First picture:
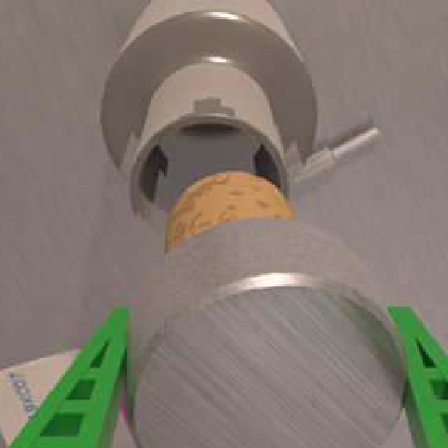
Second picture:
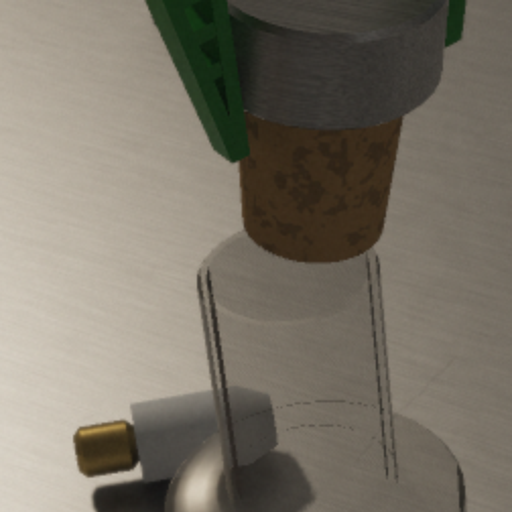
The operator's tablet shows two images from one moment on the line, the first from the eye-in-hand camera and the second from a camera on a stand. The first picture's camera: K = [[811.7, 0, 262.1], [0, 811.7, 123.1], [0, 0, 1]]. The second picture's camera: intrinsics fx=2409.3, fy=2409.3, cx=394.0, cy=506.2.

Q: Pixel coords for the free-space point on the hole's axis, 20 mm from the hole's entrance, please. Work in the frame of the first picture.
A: (209, 232)
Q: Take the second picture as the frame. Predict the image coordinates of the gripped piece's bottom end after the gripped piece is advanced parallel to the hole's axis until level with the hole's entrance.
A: (318, 272)
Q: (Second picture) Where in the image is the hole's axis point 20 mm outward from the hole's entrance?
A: (276, 171)
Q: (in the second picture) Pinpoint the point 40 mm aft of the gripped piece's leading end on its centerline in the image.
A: (324, 8)
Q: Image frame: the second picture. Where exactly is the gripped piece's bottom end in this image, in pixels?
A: (313, 220)
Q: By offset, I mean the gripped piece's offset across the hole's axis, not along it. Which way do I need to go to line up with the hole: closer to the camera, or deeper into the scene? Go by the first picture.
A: Closer to the camera.
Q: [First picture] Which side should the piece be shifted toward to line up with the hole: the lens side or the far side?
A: the lens side
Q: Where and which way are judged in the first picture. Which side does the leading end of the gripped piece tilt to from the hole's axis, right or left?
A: Left
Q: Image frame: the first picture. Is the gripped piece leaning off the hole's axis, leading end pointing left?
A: Yes
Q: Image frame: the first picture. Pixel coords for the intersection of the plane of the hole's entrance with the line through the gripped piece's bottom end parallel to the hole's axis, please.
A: (228, 208)
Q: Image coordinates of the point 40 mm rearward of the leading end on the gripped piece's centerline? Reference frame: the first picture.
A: (264, 370)
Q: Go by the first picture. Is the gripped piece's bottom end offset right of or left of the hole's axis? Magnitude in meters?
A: Right, 0.0036 m
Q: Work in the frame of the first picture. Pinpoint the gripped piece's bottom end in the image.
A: (230, 229)
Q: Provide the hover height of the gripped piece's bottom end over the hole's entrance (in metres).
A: 0.0105 m
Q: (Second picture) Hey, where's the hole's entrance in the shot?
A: (287, 271)
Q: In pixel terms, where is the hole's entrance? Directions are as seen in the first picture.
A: (209, 190)
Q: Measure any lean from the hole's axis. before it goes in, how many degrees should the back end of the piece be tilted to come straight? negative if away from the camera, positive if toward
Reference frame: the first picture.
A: +5°
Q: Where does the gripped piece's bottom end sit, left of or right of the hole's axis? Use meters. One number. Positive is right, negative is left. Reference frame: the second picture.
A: 0.0051
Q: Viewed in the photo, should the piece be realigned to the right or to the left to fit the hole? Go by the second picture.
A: Left
